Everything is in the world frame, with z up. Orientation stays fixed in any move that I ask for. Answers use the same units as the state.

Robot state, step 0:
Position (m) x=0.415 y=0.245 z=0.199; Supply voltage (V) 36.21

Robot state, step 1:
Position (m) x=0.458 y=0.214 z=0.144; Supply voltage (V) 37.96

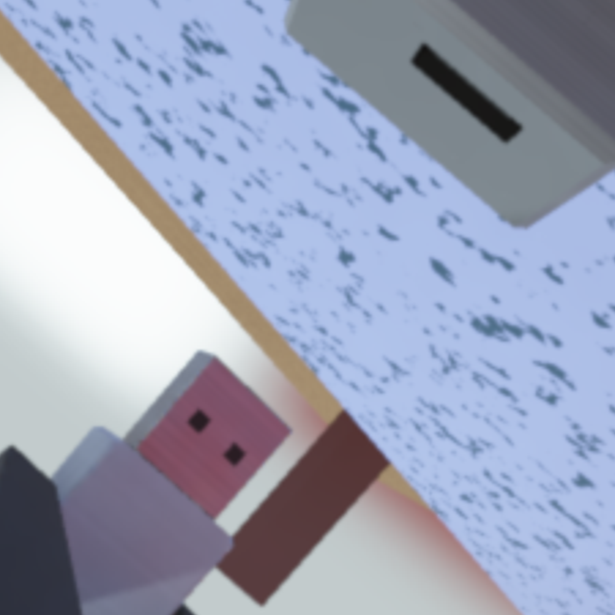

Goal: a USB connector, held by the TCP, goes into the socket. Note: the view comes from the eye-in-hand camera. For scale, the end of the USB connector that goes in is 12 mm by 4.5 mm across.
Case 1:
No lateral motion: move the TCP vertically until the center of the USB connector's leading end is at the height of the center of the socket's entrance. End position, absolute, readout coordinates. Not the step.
x=0.458 y=0.214 z=0.110

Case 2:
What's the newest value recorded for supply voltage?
37.96 V

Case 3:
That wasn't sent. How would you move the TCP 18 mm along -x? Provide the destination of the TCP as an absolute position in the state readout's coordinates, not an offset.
x=0.440 y=0.214 z=0.144
